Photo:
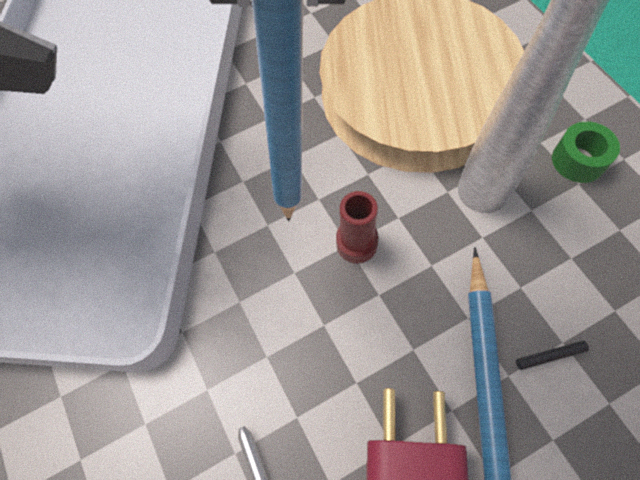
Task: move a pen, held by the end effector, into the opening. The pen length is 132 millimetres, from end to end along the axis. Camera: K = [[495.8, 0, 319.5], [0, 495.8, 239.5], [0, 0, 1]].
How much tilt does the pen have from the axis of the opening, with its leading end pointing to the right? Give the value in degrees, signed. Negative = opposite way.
-5
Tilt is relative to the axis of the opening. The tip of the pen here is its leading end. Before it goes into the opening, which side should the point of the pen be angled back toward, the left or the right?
It should be angled back toward the right.
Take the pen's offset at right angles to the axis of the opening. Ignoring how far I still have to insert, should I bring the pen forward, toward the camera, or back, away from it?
I should bring it back.
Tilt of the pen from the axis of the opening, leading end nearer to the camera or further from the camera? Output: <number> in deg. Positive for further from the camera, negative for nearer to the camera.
3
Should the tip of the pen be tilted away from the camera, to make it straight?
No
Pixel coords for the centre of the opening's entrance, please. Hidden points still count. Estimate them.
[358, 207]
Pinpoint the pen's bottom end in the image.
[288, 220]
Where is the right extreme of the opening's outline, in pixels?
[372, 205]
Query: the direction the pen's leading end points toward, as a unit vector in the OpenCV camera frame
[-0.04, 0.36, 0.93]
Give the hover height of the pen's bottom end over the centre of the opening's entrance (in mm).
5
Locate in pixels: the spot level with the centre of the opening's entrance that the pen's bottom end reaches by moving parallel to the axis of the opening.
[290, 226]
